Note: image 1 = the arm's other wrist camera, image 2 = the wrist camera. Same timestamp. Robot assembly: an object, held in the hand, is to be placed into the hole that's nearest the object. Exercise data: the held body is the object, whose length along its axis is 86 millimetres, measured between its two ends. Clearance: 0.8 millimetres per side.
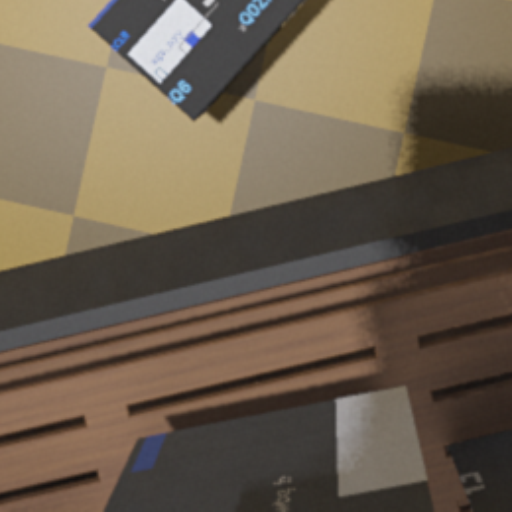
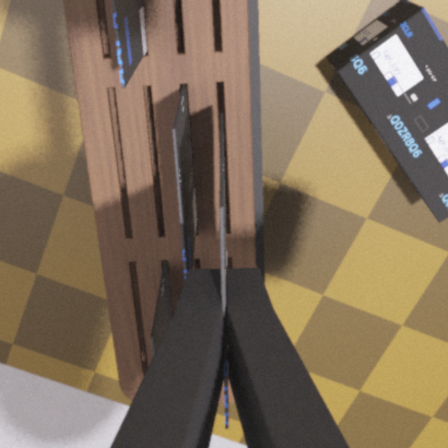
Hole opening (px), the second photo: [223, 162]
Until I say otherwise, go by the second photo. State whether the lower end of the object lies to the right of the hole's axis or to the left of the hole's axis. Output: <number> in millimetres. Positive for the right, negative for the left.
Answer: -0.1
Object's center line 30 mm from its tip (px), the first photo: [260, 487]
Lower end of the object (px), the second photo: [223, 195]
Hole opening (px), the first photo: [251, 382]
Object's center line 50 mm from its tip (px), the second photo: [224, 257]
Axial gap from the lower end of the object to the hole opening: 19.6 mm
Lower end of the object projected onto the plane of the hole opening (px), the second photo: [223, 175]
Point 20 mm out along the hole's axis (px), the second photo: [224, 181]
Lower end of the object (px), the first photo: [271, 414]
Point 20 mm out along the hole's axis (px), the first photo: [247, 418]
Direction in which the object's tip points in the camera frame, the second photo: [0.01, -0.42, 0.91]
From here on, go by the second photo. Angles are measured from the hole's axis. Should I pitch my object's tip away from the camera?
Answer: No.
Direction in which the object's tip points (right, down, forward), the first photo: [0.06, 0.00, 1.00]
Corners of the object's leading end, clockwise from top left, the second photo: [220, 117], [223, 117], [226, 265], [224, 265]
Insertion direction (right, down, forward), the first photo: [0.02, 0.01, 1.00]
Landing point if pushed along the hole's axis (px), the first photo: [273, 378]
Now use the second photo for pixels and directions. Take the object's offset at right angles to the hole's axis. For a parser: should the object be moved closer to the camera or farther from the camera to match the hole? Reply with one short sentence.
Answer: It should be moved closer to the camera.
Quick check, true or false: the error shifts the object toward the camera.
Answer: False
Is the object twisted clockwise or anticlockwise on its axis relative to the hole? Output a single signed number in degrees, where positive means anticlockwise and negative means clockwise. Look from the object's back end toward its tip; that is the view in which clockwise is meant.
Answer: -1
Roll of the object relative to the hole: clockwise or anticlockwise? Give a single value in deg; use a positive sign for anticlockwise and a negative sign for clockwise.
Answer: -1
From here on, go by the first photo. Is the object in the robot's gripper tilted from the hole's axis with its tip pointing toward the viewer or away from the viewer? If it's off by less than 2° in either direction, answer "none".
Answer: none
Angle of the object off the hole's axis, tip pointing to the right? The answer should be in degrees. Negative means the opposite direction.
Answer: 2
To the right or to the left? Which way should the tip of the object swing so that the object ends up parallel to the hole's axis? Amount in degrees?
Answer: Left, 2°
